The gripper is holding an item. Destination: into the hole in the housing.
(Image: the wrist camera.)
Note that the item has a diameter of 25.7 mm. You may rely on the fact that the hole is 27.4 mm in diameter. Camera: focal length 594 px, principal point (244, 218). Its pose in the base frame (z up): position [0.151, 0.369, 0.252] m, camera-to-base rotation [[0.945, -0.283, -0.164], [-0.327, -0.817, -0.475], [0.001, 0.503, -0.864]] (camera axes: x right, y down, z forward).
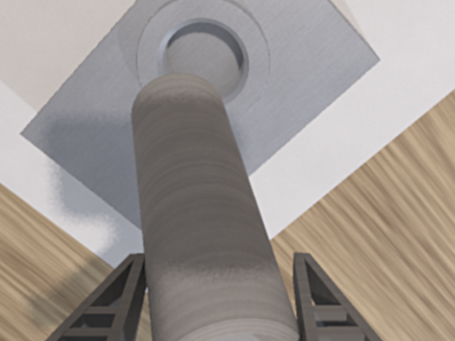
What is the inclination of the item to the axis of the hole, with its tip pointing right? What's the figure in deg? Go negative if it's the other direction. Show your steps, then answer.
Tip at (177, 113)
50 mm back along its center line: (202, 230)
If it were straight, that would be at (154, 199)
The difference has a component of 55.4 px right
At about 4.82 px/mm, that's 55.4 / 4.82 = 11.5 mm
Its rear end leans asin(11.5 / 50) = 13° that way, so its tip points left
Final answer: -13
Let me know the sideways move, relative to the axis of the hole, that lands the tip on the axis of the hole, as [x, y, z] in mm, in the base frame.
[5.1, 0.4, 0.0]
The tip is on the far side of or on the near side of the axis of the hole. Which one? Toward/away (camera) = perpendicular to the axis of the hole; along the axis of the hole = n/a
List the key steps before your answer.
Tip at (177, 113), hole at (203, 65)
Gap along the axis ≈ 39.4 mm
Pushed straight in, it lands at (189, 71)
Its miss has a component of 9.7 px to the far side
Scale that way ≈ 2.95 px/mm
Offset = 9.7 / 2.95 = 3.3 mm
Final answer: Far side
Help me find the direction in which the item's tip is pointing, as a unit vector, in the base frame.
[-0.12, 0.22, -0.97]
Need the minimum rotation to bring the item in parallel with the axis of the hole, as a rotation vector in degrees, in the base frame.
[-13, -7, 0]
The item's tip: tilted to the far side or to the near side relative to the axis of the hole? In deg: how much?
Near side, 7 degrees
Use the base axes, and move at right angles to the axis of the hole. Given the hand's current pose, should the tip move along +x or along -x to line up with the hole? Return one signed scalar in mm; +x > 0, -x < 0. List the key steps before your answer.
Move right ≈ 4.0 mm, along [0.82, -0.57, 0.00]
Move to the far side ≈ -3.3 mm, along [-0.57, -0.82, 0.00]
x: 4.0 × 0.82 + -3.3 × -0.57 = 5.2 mm
Final answer: 5.2
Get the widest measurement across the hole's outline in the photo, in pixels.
84 px
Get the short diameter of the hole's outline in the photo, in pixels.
80 px
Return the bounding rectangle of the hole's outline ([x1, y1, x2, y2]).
[162, 23, 243, 104]
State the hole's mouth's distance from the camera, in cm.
20.4 cm
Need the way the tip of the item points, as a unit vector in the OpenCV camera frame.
[-0.19, -0.63, 0.75]
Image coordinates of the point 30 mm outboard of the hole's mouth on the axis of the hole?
(196, 94)
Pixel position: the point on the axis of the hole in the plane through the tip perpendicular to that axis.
(194, 105)
